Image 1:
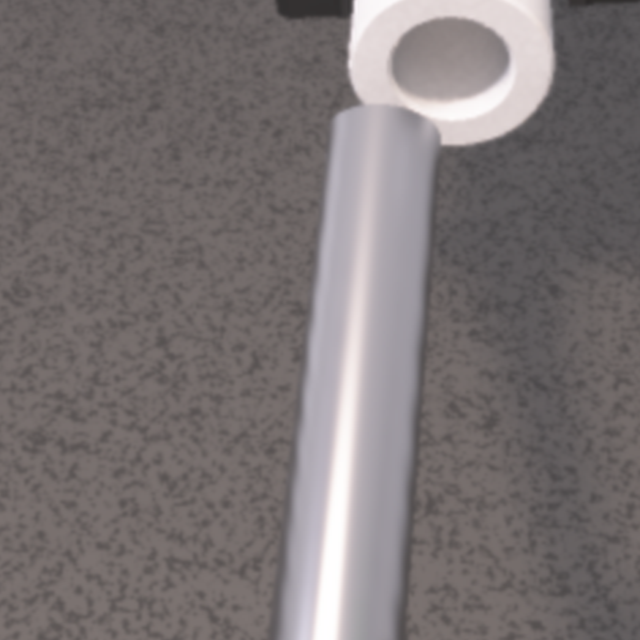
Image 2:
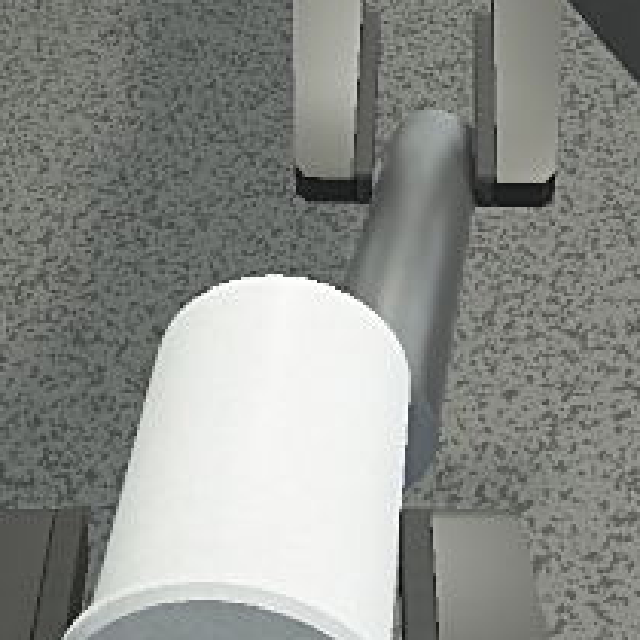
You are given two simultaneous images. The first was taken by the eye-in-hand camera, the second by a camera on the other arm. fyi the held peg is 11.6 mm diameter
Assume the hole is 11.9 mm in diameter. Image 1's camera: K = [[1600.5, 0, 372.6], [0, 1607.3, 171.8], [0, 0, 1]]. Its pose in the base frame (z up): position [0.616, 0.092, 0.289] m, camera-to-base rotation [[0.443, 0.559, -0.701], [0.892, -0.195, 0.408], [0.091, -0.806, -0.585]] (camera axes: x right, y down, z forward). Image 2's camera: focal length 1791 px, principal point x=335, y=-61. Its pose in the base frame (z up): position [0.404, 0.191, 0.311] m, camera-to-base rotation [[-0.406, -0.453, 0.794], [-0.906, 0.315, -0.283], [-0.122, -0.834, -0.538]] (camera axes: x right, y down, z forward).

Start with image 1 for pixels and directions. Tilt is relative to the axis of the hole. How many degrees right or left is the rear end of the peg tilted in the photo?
2.1° left.
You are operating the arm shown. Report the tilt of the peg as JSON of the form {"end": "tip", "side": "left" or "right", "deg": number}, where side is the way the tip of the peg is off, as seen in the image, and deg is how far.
{"end": "tip", "side": "right", "deg": 2.1}
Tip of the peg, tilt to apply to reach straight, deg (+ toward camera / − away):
-16.1°
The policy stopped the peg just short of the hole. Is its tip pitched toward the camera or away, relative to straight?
Its tip is pitched toward the camera.
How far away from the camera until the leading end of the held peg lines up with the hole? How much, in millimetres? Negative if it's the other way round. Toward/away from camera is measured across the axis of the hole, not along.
-8
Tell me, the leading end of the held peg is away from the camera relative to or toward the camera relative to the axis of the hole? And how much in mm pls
Away, 8 mm
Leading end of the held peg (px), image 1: x=384, y=137
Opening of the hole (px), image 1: x=451, y=69
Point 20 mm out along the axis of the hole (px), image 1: x=449, y=207
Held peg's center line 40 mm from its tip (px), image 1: x=348, y=516
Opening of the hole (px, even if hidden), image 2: x=283, y=374
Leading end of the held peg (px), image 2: x=368, y=433
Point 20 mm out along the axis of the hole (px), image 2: x=309, y=223
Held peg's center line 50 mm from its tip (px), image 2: x=419, y=219
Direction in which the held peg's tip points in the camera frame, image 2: [-0.13, 0.20, -0.97]
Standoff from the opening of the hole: 2 mm
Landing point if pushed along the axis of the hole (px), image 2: x=366, y=448
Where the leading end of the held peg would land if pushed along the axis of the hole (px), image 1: x=385, y=125
